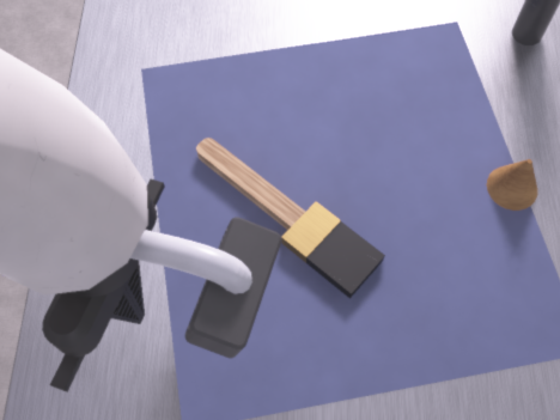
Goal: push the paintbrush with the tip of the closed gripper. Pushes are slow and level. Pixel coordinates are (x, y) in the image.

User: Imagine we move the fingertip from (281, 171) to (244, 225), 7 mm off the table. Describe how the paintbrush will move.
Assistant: It slides, and turns counterclockwise by about 30° (seen from above).

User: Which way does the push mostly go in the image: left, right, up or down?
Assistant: down
